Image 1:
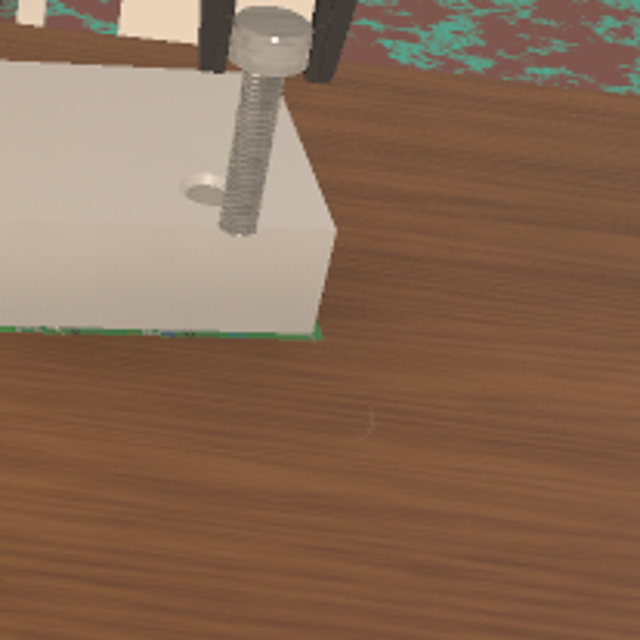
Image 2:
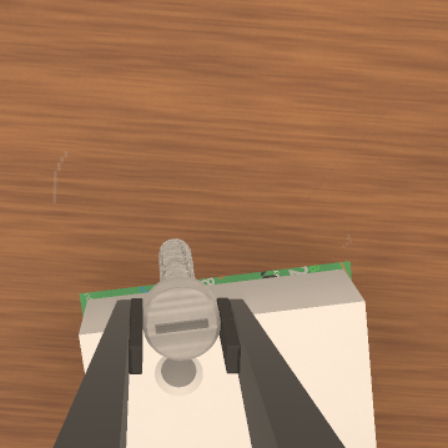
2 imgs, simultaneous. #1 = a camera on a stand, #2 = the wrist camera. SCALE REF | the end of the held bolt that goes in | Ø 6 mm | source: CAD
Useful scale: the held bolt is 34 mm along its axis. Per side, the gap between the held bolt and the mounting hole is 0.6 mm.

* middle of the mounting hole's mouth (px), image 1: [209, 189]
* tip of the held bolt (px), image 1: [237, 227]
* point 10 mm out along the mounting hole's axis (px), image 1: [218, 137]
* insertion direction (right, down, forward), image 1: [-0.12, 0.81, 0.58]
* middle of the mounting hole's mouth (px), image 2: [178, 373]
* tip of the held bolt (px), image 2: [174, 253]
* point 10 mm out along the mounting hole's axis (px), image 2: [179, 395]
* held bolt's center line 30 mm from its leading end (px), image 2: [180, 316]
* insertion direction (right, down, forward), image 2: [0.01, -0.23, 0.97]
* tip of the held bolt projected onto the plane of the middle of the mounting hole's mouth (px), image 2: [174, 236]
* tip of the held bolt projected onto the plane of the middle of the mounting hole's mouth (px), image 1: [224, 290]
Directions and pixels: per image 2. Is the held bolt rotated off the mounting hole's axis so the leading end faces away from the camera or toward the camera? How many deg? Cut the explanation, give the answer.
toward, 1.3°
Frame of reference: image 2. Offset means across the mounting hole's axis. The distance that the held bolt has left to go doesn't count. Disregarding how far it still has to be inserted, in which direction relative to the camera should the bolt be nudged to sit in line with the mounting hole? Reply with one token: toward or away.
away
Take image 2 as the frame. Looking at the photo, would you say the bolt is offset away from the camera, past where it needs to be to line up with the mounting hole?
No
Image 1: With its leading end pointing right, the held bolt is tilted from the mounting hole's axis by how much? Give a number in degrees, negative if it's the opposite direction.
1.1
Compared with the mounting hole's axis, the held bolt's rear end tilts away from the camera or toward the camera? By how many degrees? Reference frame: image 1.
away, 1.2°
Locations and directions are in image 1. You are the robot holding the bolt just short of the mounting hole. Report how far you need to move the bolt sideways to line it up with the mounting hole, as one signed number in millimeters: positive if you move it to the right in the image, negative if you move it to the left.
-5.4 mm
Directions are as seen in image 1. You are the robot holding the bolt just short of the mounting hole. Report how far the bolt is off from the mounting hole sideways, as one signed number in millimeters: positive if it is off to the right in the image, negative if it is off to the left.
+5.4 mm
